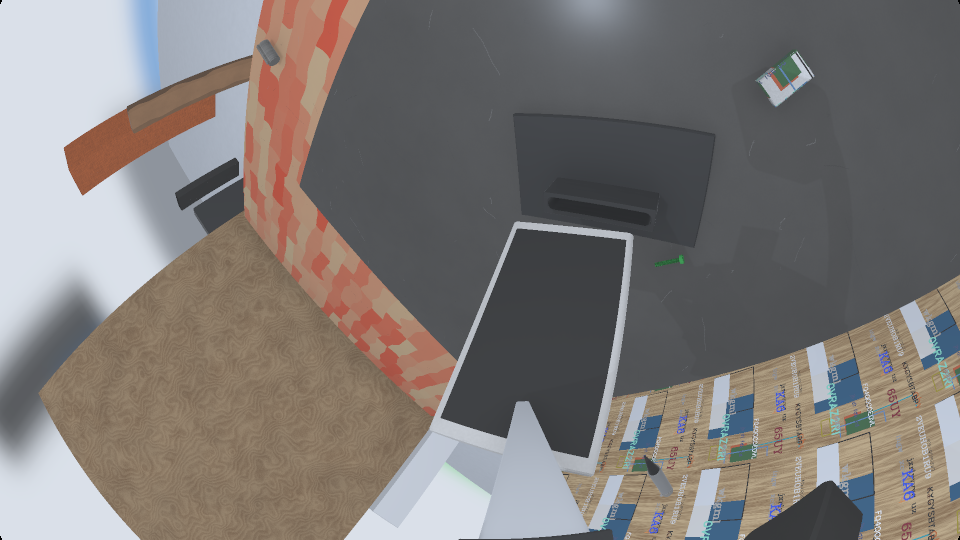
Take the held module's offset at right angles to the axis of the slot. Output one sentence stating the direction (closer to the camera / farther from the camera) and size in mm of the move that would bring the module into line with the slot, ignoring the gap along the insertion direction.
Move it 2 mm farther from the camera.
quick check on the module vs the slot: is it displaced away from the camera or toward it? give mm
toward the camera, 2 mm
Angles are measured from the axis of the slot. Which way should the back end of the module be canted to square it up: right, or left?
It should be canted left.
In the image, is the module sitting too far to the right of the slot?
No
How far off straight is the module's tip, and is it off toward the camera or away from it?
10°, toward the camera
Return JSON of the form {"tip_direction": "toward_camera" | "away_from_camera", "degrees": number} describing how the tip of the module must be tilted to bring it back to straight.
{"tip_direction": "away_from_camera", "degrees": 10}
